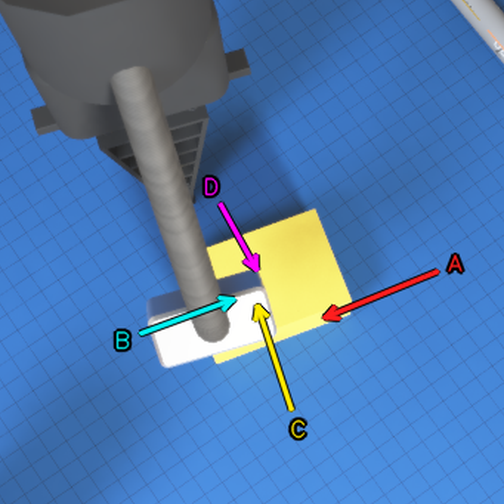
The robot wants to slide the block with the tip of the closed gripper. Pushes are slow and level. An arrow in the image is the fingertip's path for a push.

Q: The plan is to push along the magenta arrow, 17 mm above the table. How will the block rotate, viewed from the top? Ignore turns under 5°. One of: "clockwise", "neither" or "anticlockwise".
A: neither
